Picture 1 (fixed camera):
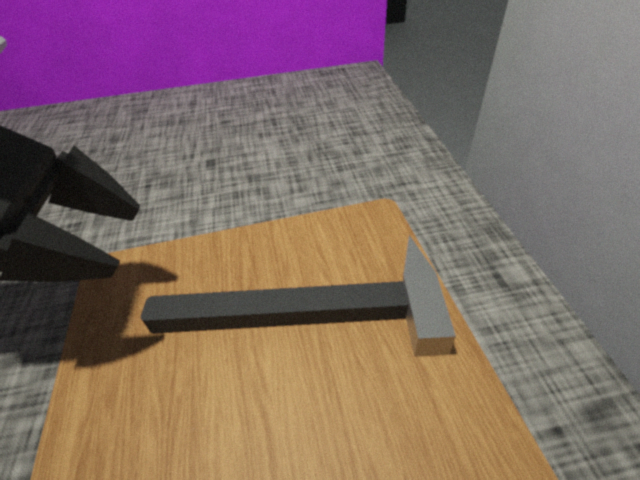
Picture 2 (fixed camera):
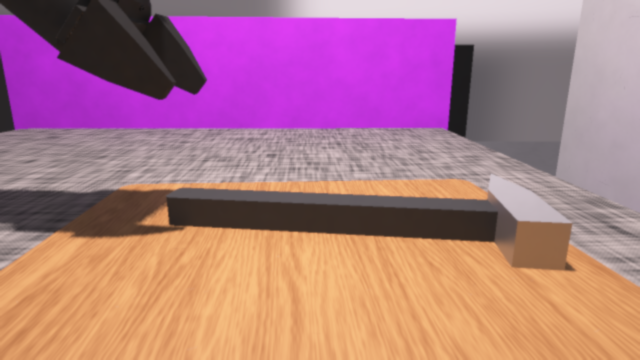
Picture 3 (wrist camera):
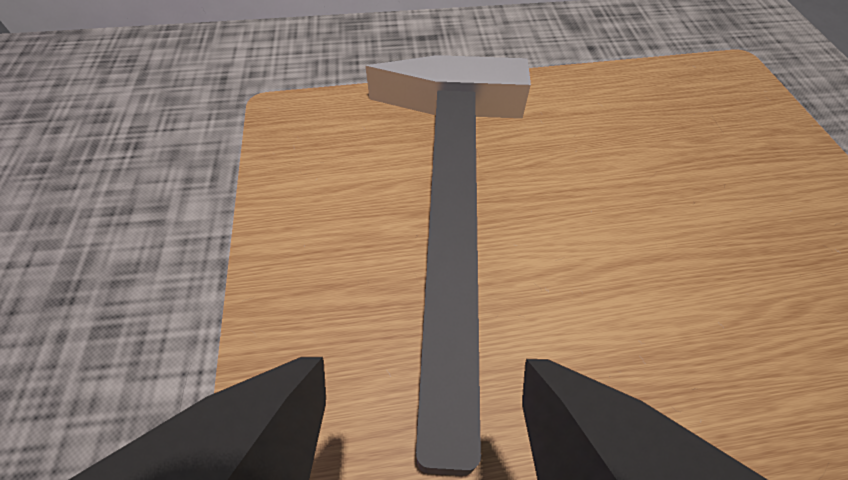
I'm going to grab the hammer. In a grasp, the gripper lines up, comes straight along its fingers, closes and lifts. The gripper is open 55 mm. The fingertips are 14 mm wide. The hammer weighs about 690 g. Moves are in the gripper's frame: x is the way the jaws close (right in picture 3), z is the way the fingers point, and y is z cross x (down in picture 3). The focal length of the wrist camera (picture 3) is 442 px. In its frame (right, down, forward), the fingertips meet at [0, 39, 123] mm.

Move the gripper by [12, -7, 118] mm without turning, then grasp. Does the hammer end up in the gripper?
No.

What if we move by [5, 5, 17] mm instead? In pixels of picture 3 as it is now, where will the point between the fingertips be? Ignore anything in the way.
[440, 363]

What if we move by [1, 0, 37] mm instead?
[428, 318]

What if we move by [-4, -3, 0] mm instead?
[410, 370]

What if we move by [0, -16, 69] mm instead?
[425, 250]
